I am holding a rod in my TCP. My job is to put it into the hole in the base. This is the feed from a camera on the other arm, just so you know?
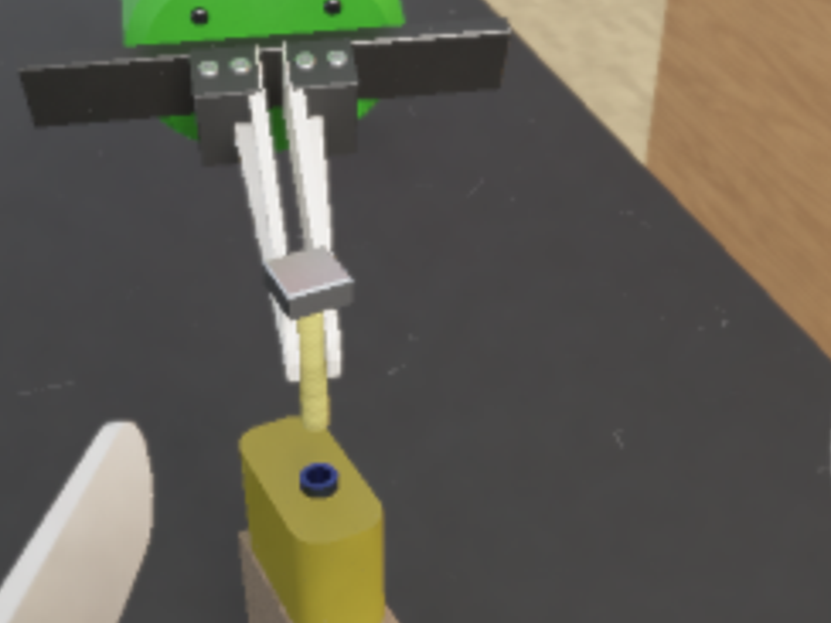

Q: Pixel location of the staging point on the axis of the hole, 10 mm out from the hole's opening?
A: (316, 444)
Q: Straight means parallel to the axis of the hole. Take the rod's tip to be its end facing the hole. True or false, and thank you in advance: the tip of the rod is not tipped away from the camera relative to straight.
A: False
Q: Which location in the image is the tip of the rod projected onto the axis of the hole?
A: (315, 423)
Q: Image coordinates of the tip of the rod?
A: (315, 423)
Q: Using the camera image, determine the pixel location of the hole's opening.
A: (318, 475)
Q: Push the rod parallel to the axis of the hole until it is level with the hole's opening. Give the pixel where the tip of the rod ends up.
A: (318, 475)
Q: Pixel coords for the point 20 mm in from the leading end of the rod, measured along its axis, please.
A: (312, 359)
